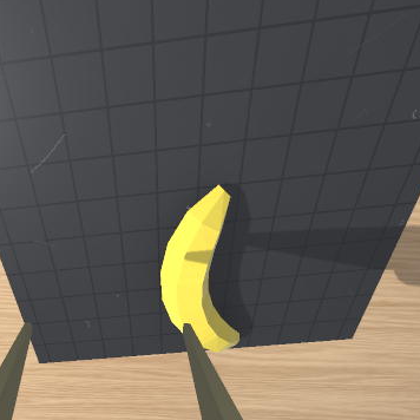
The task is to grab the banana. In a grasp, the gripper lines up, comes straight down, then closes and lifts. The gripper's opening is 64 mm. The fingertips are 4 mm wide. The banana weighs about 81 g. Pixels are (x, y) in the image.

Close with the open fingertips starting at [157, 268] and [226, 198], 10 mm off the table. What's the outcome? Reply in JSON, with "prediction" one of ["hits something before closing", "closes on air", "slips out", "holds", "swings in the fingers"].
{"prediction": "hits something before closing"}
